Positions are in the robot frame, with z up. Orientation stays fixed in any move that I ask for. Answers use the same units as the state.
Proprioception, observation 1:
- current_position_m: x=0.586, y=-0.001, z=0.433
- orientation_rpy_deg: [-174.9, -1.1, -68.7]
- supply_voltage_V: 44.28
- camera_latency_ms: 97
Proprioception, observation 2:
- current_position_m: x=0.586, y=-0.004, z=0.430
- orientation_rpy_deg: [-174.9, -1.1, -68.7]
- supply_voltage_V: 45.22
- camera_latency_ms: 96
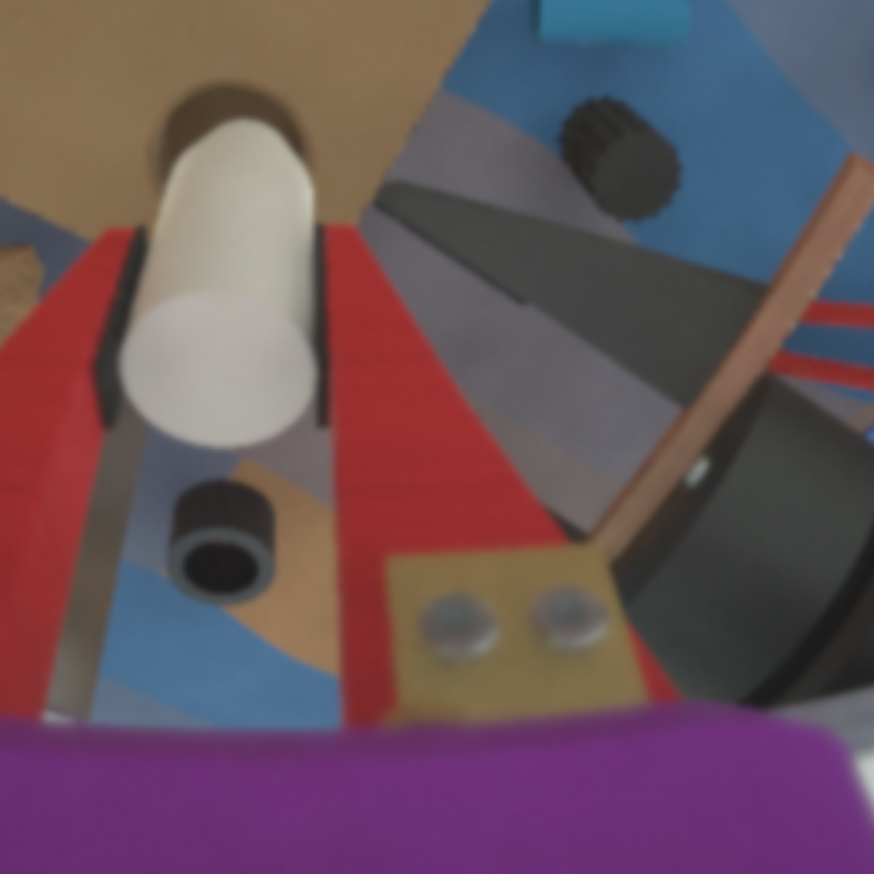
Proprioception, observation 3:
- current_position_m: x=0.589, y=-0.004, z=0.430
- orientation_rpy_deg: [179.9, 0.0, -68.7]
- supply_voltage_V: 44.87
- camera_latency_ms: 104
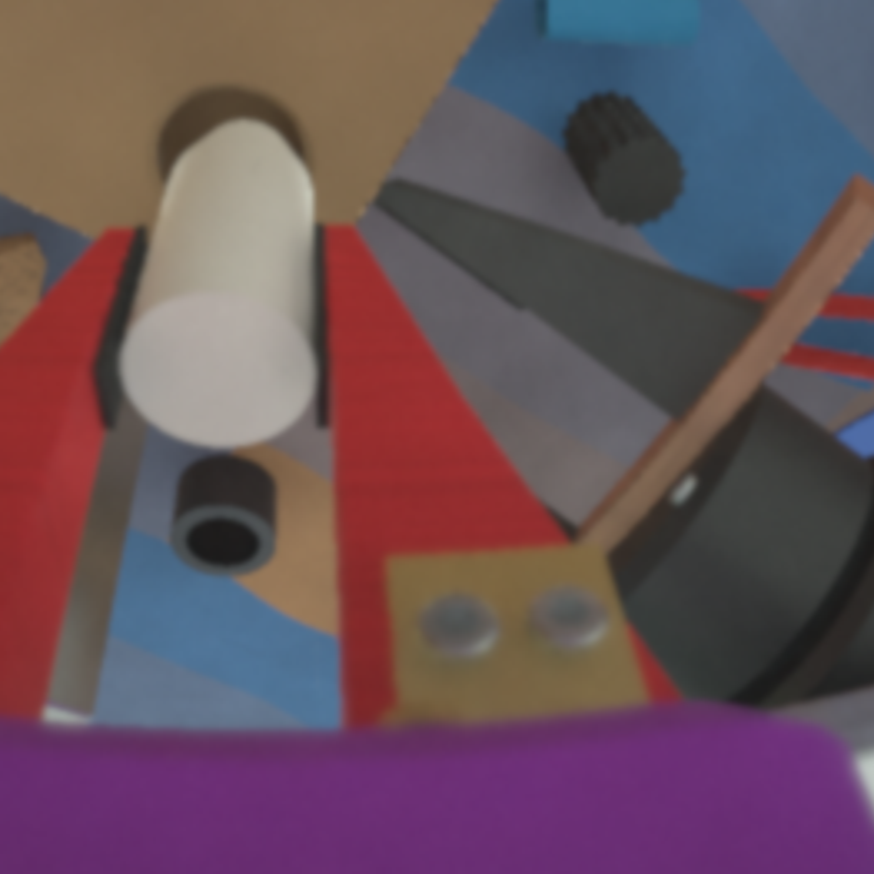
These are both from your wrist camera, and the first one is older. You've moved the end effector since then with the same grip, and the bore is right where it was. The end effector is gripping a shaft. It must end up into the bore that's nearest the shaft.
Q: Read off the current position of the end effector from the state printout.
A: x=0.589, y=-0.004, z=0.430

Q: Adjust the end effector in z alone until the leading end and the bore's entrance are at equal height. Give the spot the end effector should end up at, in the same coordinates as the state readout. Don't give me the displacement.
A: x=0.589, y=-0.004, z=0.430

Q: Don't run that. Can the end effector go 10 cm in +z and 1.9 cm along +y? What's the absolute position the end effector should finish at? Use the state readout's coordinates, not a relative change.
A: x=0.589, y=0.015, z=0.530

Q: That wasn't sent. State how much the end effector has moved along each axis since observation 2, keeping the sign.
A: x=0.003, y=0.000, z=0.000

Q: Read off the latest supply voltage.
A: 44.87 V
